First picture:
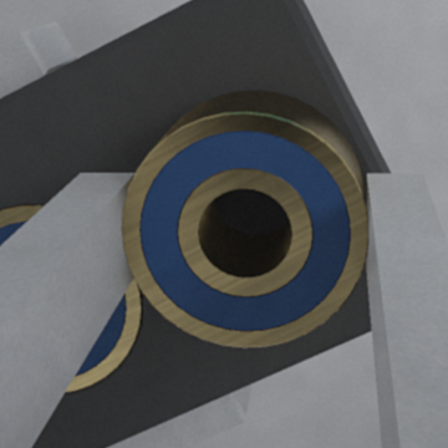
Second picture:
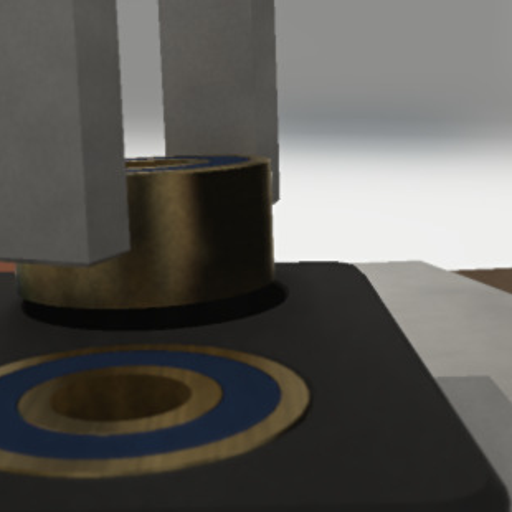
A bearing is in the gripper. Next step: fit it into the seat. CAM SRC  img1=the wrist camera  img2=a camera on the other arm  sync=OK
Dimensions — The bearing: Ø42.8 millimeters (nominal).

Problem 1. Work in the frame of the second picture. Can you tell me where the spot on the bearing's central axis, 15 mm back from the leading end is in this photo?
(141, 190)

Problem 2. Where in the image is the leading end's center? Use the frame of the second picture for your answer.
(146, 280)

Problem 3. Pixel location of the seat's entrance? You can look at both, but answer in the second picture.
(155, 295)

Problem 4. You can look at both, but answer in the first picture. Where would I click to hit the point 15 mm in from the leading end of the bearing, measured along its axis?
(247, 224)

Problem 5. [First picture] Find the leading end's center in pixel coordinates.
(255, 195)

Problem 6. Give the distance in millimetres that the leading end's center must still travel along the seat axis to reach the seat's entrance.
2 mm

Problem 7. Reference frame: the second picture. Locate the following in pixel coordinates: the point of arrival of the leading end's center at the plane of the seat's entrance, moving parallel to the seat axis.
(147, 293)

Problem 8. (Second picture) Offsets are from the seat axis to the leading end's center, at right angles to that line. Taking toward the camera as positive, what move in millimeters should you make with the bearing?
2 mm

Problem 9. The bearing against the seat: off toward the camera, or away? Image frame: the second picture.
away

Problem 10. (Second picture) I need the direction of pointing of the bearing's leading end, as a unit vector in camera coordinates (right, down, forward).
[0.05, 0.99, 0.13]

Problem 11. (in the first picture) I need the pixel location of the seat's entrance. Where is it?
(250, 203)

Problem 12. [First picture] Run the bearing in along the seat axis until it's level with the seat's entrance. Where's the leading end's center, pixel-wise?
(256, 192)

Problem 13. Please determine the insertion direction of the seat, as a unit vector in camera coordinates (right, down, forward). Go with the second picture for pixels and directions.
[0.05, 0.99, 0.16]

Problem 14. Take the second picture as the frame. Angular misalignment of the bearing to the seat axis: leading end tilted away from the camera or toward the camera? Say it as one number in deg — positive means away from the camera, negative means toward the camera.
-1

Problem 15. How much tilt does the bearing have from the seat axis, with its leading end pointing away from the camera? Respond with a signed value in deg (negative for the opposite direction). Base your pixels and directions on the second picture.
-1

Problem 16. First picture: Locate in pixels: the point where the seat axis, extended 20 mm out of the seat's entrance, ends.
(237, 244)
